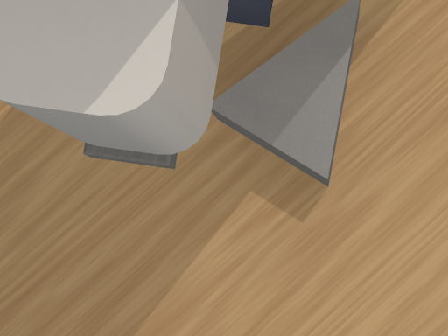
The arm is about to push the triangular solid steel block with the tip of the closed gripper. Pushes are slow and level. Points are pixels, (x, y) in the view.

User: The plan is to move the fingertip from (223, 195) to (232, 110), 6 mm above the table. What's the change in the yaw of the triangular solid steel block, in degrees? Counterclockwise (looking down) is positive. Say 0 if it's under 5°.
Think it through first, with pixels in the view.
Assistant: In the view, it goes mostly up.
The center of mass is at (300, 99). Projected to the push's height, it's at (301, 103).
The push's line passes left of the center of mass.
Pushing up, left of the center of mass, turns it clockwise.
Answer: -27
